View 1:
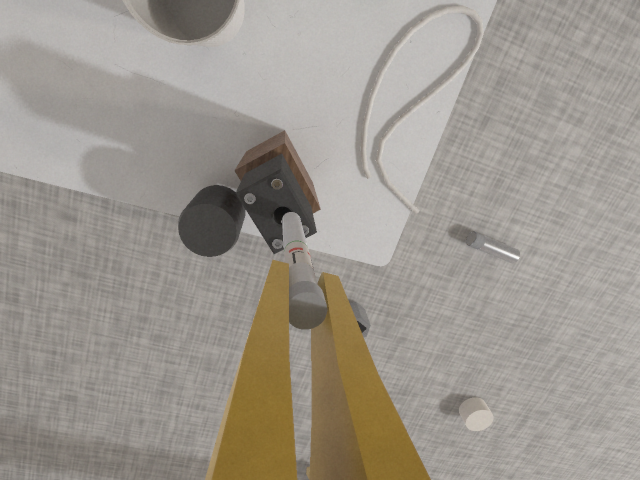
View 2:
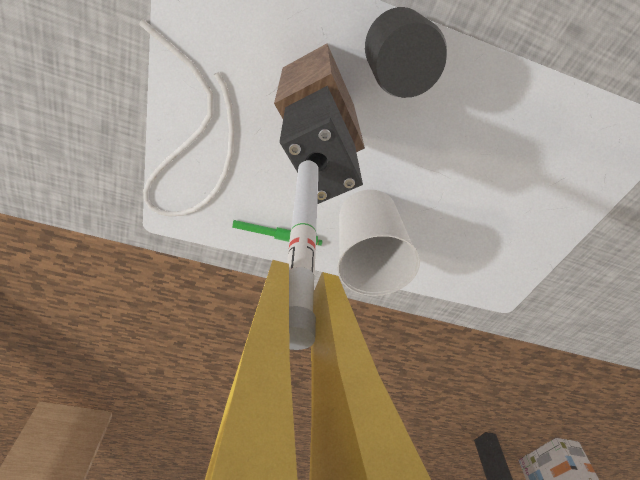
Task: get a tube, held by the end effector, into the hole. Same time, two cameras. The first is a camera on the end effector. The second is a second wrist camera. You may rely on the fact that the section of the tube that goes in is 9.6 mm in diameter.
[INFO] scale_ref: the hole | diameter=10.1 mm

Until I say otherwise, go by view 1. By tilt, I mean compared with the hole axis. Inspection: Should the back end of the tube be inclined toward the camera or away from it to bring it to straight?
The back end should be inclined 3° away from the camera.
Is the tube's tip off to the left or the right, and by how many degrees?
The left, 2°
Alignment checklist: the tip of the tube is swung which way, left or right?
left
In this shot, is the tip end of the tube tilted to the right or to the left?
It's tilted to the left.
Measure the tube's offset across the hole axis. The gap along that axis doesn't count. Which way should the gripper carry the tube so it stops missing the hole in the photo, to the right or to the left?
It should carry it to the left.
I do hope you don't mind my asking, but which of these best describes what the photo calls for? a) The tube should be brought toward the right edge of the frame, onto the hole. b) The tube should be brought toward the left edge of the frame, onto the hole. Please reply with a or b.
b
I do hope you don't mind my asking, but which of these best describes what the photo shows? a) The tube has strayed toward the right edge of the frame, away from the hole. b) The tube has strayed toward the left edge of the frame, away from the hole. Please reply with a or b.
a
